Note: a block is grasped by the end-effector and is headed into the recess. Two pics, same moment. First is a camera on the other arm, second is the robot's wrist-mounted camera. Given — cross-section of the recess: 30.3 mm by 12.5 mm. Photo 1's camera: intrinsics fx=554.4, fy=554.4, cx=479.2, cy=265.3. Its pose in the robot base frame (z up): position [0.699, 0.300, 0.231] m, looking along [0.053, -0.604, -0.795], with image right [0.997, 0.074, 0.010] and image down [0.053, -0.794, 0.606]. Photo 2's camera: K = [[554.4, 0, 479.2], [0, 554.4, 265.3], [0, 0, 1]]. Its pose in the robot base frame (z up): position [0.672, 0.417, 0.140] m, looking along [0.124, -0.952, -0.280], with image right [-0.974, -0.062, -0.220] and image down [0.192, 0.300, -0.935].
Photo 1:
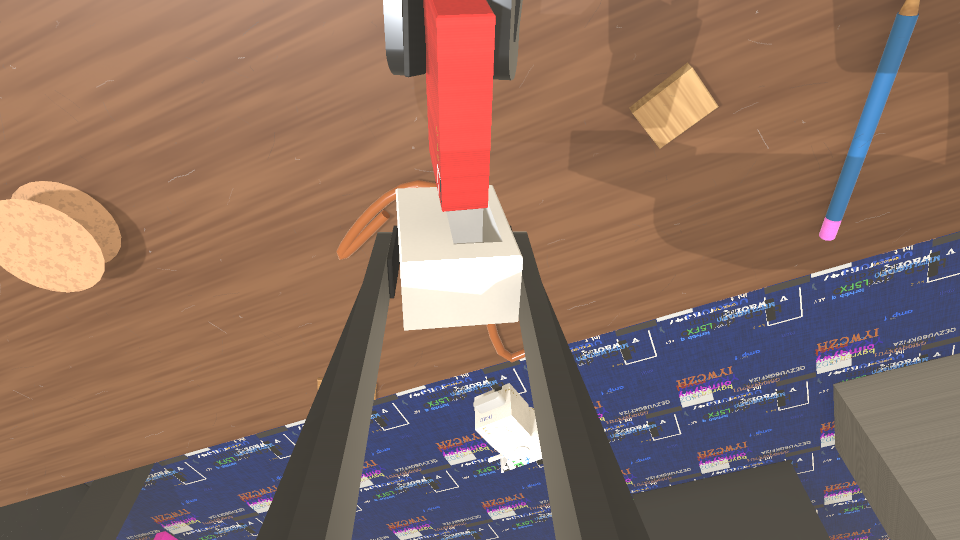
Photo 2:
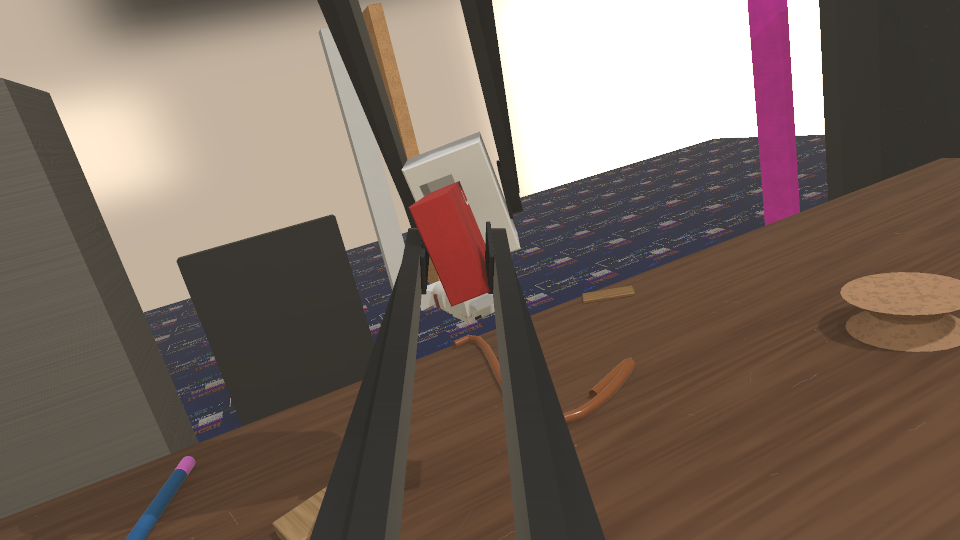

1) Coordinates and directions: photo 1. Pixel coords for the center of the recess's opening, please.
(470, 215)
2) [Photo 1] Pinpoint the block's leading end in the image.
(456, 178)
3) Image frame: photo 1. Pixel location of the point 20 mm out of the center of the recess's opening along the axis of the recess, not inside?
(471, 145)
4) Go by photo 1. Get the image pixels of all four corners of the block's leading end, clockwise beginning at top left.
(429, 151), (469, 148), (487, 208), (442, 212)
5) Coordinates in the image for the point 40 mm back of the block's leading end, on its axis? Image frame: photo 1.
(455, 21)
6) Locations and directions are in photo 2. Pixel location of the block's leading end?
(460, 226)
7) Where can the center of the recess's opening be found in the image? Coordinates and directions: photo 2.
(451, 218)
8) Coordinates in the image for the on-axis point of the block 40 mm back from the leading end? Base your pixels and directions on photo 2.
(451, 246)
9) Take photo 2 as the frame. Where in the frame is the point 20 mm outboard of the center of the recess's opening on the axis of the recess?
(448, 235)
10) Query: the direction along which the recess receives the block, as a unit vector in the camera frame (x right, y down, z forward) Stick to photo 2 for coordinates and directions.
[0.00, -0.37, 0.93]
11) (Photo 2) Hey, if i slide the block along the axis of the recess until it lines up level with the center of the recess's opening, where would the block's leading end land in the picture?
(461, 217)
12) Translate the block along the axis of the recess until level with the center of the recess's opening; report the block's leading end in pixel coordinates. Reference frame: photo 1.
(456, 214)
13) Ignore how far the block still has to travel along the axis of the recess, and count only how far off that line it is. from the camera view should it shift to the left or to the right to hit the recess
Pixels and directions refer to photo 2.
to the left
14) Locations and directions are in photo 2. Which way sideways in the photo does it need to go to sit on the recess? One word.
left
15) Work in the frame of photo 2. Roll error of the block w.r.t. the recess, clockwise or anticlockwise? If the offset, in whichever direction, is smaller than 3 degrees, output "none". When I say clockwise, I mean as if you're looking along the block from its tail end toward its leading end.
none
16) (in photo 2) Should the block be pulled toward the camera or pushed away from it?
pushed
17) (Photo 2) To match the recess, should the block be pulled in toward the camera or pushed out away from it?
Pushed out
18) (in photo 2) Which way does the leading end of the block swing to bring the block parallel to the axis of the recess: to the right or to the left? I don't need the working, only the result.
left
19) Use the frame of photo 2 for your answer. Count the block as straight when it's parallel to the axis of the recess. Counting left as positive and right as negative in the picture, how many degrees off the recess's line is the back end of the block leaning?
3°
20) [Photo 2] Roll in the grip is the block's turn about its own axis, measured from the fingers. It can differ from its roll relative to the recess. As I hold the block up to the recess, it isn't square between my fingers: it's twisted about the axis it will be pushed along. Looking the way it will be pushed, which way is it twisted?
Counterclockwise
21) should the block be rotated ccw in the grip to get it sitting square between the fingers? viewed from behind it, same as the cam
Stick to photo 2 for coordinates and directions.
no
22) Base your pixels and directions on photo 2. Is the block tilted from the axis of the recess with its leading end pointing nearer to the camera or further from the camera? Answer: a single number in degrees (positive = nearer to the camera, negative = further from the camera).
-9
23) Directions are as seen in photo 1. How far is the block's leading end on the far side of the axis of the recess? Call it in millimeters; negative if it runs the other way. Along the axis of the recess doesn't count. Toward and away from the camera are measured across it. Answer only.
0.5
